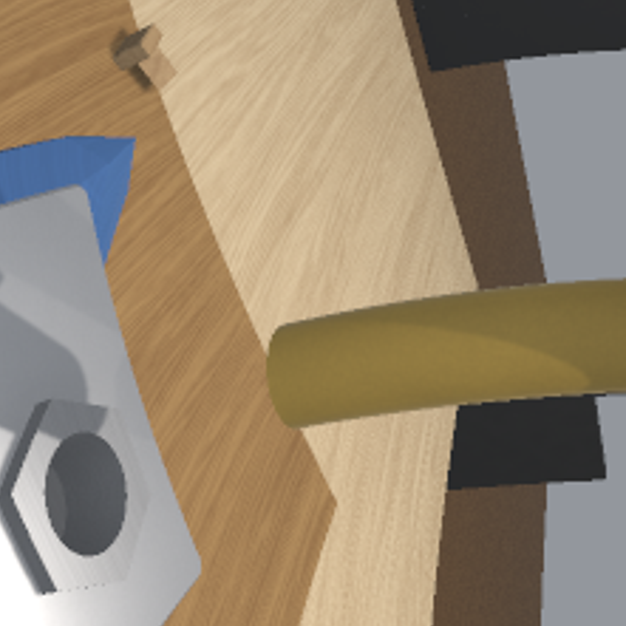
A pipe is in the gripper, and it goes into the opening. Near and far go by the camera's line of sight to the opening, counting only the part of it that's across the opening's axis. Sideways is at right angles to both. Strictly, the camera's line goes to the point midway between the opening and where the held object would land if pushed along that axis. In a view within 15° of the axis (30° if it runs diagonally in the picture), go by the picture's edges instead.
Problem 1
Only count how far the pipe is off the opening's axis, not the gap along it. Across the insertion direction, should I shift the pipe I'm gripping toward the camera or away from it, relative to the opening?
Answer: I should shift it toward the camera.
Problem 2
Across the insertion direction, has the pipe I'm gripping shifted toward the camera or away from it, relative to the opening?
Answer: It has shifted away from the camera.
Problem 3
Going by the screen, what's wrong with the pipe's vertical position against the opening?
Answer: It's high
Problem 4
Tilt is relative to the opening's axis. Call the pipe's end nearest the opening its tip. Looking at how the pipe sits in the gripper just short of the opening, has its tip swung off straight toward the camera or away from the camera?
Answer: Its tip has swung 2° toward the camera.
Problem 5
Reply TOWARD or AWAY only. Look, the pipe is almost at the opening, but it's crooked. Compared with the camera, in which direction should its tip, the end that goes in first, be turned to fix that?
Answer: AWAY
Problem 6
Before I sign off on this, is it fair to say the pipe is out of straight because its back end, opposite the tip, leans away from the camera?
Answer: Yes
